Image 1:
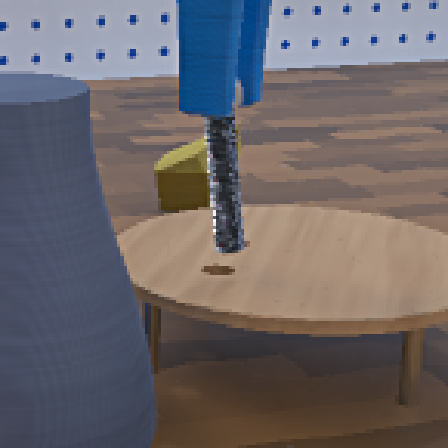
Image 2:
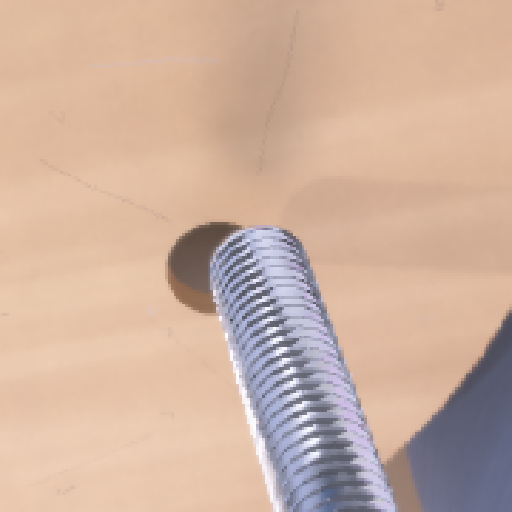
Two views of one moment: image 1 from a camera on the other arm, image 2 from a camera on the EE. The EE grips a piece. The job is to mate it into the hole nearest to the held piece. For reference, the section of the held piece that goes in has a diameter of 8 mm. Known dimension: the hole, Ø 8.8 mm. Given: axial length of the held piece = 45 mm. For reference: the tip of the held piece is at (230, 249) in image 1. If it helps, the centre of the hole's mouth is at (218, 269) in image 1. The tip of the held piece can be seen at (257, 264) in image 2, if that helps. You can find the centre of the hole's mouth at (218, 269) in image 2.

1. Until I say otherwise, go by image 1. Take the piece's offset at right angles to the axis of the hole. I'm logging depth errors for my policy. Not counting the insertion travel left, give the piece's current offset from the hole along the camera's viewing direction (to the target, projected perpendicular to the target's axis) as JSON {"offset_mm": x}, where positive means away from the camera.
{"offset_mm": -4.0}
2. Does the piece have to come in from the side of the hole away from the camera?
No
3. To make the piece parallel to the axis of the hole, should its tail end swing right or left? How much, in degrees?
7.0° right
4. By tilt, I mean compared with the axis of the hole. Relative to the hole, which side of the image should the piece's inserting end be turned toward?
Left
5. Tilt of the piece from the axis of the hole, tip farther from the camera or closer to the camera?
farther
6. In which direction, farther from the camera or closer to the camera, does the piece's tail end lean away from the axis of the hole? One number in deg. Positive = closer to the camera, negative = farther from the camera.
4.3
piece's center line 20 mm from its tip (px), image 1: (224, 176)
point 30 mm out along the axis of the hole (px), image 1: (222, 159)
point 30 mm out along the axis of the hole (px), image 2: (238, 476)
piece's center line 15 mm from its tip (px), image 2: (293, 379)
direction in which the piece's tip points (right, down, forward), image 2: [-0.11, -0.68, 0.72]
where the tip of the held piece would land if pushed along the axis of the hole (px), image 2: (251, 223)
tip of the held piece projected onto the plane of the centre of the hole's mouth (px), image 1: (229, 275)
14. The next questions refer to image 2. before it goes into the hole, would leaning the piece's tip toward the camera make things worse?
yes
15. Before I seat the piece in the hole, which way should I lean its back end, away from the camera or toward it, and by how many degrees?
Toward the camera, by 5.8 degrees.
